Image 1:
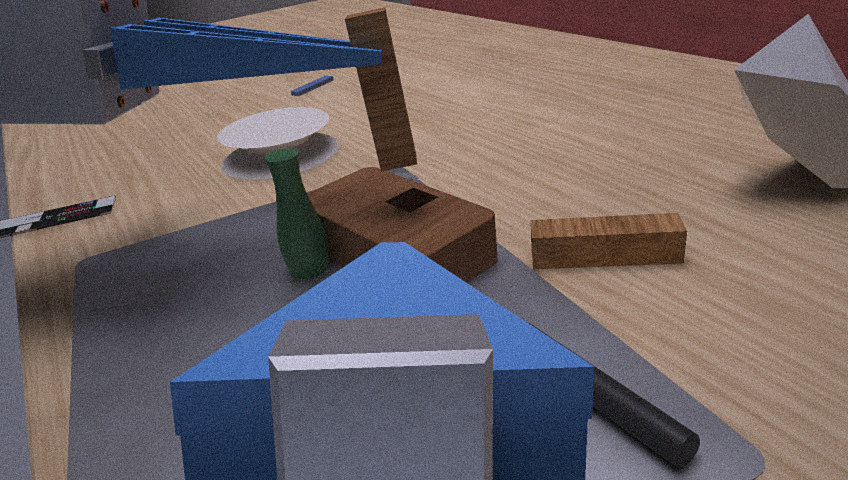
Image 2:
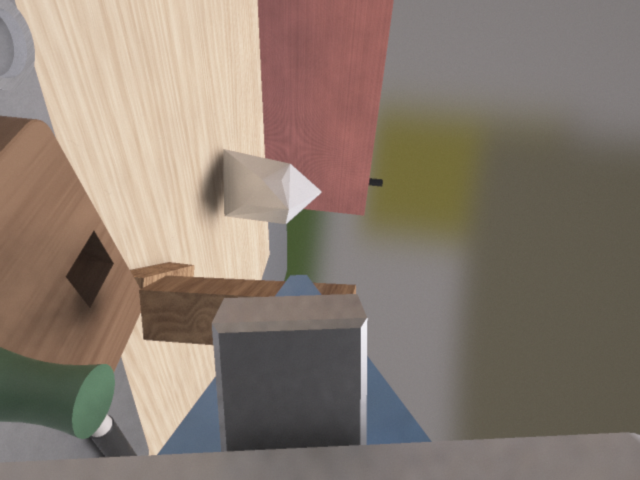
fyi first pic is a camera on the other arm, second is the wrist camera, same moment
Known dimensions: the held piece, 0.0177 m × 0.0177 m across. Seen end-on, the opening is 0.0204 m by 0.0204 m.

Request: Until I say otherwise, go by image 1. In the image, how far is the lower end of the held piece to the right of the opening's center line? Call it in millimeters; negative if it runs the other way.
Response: -3.6
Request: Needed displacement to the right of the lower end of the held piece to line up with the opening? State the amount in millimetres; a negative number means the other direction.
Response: +3.6
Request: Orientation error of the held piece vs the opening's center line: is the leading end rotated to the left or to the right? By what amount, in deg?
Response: 4.2° right
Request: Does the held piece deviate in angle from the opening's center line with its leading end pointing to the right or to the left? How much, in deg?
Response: 4.2° right
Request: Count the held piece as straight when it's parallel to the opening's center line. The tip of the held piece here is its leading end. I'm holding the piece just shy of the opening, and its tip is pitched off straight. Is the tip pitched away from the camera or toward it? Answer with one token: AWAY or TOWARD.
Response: TOWARD
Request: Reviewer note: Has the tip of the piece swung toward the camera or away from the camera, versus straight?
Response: The tip has swung 5.8° toward the camera.
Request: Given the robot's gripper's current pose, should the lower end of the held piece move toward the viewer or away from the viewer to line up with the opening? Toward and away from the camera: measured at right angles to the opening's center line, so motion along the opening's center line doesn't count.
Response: Away
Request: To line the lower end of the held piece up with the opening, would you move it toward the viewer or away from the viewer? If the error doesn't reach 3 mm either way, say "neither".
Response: Away
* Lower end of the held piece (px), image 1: (399, 162)
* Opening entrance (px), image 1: (411, 199)
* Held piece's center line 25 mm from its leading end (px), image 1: (387, 112)
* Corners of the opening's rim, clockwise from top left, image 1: (384, 201), (413, 187), (439, 197), (409, 212)
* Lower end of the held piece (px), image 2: (155, 306)
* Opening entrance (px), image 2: (91, 269)
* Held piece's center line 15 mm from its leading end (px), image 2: (195, 308)
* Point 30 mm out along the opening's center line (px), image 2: (172, 279)
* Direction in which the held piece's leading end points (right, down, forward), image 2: [-0.99, -0.03, 0.16]
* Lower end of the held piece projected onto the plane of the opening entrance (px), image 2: (86, 297)
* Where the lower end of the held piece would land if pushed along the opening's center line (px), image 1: (405, 208)
